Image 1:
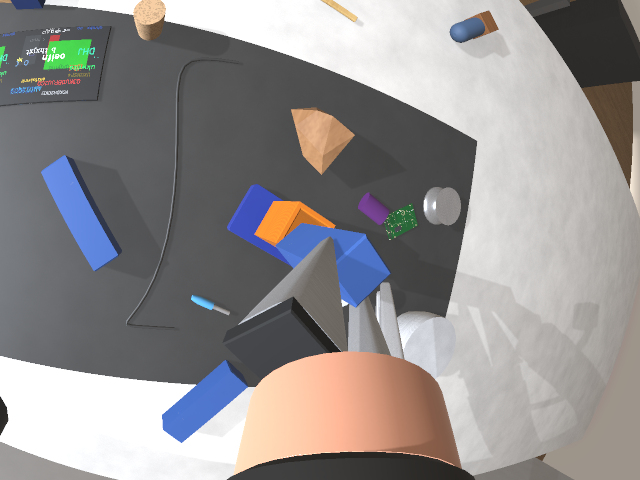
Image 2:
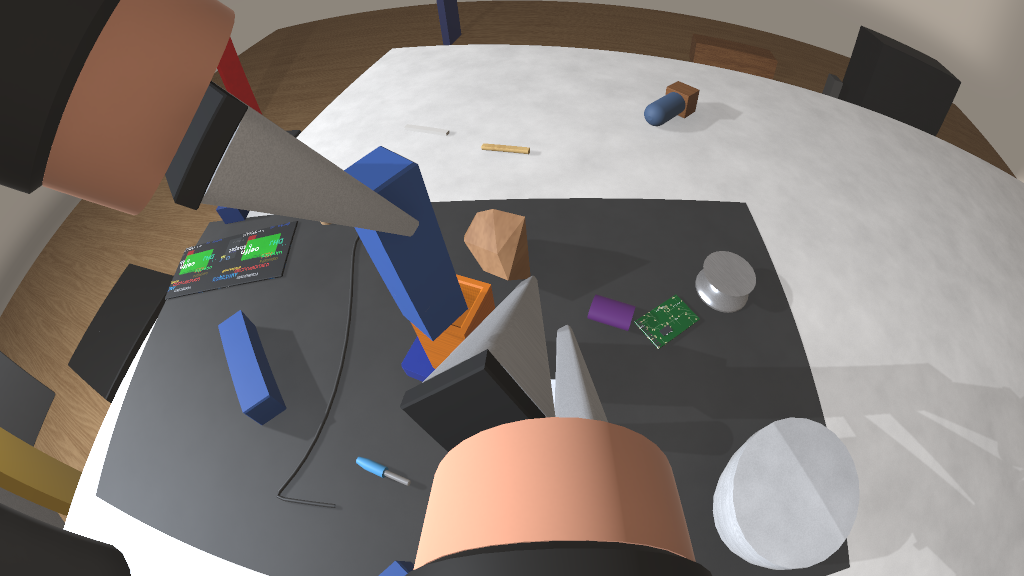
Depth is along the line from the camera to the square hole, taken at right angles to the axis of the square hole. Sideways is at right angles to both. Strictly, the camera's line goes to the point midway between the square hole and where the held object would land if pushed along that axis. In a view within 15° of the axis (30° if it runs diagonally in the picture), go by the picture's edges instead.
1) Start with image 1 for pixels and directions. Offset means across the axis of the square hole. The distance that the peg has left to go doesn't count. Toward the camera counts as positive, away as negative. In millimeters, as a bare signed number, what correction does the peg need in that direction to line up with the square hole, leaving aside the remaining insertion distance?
-4.5
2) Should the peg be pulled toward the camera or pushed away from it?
pushed
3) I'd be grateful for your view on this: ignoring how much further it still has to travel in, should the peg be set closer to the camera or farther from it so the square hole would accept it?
farther
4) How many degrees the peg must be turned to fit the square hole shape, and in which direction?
20° counterclockwise
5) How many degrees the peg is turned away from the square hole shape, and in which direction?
20° clockwise
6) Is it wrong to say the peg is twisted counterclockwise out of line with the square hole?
Yes
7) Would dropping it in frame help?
No
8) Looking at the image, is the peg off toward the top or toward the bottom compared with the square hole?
It's off toward the bottom of the image.
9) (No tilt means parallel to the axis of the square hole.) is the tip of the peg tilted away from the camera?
yes
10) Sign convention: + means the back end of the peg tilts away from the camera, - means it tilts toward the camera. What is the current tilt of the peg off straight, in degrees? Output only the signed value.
-3
